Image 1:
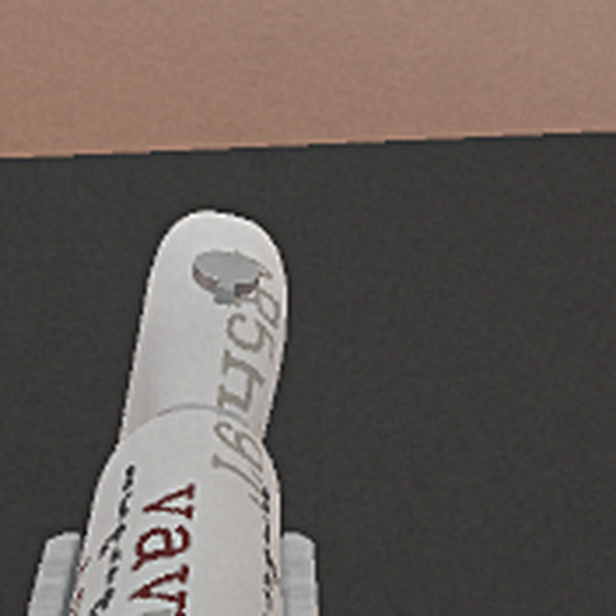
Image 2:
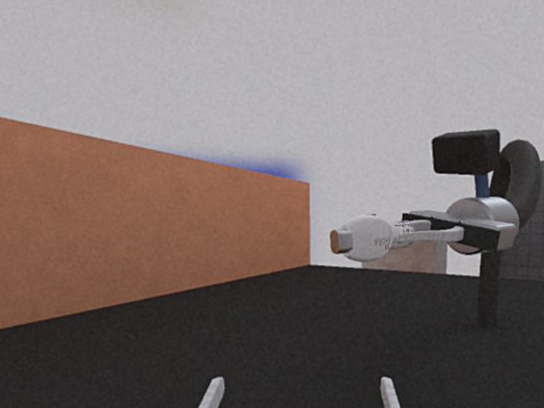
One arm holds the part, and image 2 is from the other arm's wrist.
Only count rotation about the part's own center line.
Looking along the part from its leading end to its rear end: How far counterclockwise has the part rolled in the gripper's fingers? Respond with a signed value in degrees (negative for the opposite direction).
+11
